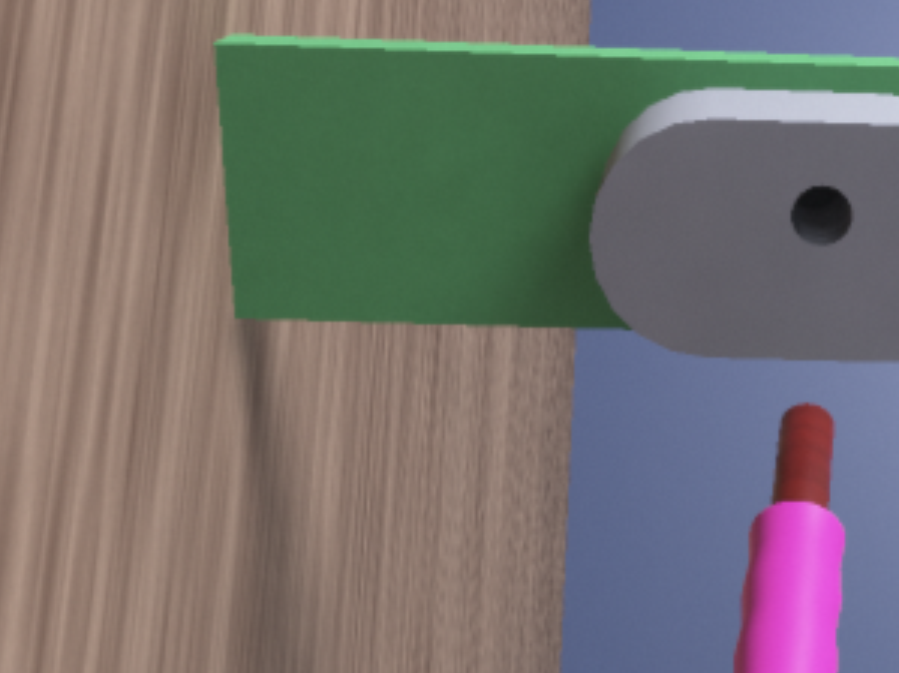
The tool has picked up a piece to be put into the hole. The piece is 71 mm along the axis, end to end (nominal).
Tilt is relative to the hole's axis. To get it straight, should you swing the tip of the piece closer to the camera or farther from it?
farther

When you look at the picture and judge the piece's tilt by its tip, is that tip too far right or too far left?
The tip is too far right.

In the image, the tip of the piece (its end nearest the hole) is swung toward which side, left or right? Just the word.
right

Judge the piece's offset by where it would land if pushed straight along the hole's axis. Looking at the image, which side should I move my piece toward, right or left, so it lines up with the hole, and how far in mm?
Right, 4.5 mm

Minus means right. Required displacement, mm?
-4.5 mm

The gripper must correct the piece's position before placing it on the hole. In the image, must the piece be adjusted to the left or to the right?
To the right

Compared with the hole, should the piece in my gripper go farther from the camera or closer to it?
It should go closer to the camera.

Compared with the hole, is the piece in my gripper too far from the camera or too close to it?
It's too far from the camera.

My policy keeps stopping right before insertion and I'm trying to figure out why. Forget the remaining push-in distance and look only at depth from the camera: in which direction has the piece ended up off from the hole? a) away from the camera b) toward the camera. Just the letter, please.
a
